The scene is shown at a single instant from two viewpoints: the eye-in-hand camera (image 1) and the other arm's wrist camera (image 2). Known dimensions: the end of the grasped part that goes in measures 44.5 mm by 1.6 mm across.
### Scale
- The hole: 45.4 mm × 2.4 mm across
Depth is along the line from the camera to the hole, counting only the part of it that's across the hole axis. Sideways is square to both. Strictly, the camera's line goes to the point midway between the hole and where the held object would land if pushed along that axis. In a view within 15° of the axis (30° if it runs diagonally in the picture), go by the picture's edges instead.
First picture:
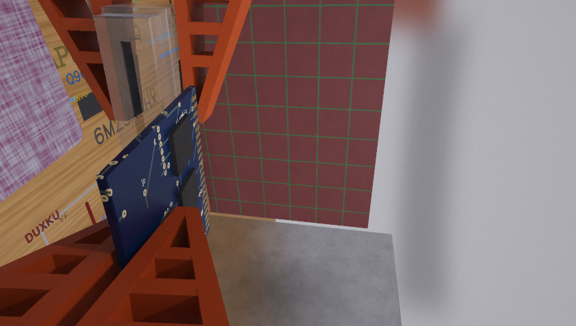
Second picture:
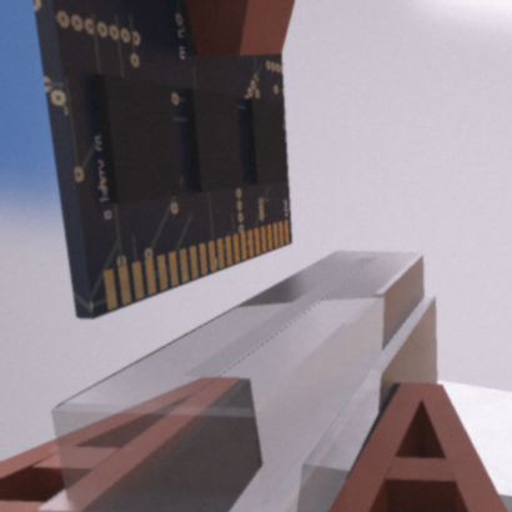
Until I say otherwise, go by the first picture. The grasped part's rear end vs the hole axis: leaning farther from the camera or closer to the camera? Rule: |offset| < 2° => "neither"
neither
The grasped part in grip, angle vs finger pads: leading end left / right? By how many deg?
right, 0.9°
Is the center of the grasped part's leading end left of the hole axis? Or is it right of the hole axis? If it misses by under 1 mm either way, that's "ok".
right
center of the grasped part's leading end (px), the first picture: (200, 164)
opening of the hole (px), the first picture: (141, 130)
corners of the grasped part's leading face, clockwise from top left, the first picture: (189, 86), (195, 86), (209, 226), (204, 226)
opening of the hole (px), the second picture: (310, 298)
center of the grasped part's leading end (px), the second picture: (214, 271)
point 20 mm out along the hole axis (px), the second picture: (297, 105)
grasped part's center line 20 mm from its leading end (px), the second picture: (200, 102)
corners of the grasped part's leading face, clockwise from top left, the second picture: (79, 318), (281, 244), (291, 244), (96, 319)
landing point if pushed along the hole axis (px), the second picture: (215, 275)
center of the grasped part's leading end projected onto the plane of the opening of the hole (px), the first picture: (201, 163)
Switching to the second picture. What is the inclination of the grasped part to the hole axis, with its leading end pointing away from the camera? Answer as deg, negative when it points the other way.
-0.7
